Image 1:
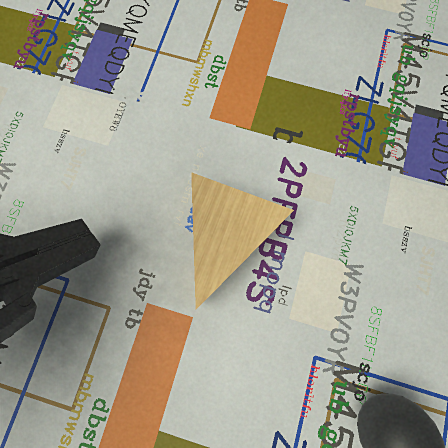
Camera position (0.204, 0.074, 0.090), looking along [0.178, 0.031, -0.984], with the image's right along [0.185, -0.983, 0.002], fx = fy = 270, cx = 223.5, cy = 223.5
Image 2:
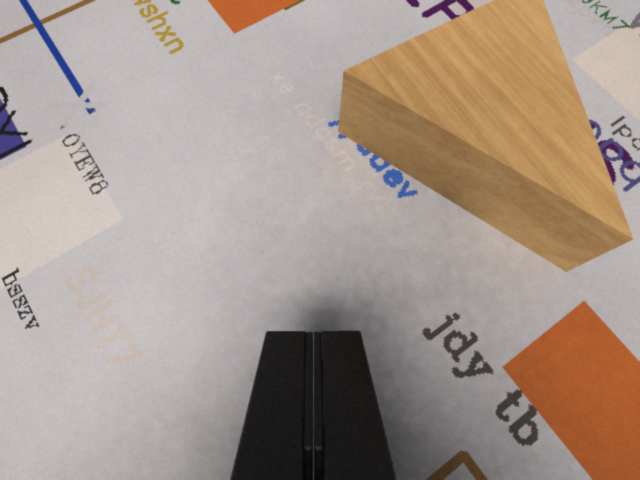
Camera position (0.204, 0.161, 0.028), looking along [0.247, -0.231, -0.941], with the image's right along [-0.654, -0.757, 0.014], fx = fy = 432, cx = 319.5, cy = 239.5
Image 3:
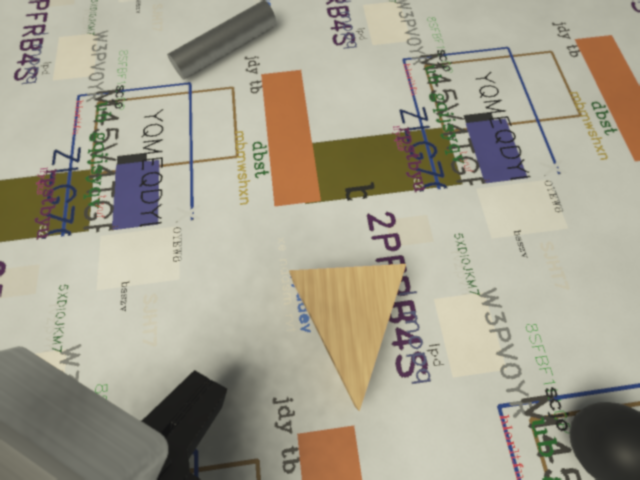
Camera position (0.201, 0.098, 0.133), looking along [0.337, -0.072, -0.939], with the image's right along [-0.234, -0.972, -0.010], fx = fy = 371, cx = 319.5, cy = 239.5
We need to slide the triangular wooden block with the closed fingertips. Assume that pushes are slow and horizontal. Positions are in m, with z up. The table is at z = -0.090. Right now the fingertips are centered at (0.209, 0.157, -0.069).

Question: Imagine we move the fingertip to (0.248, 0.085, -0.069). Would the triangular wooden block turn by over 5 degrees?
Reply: Yes.

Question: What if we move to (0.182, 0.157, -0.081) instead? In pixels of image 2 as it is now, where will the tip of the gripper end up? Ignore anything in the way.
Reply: (391, 458)

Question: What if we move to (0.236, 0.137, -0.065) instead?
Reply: (304, 212)
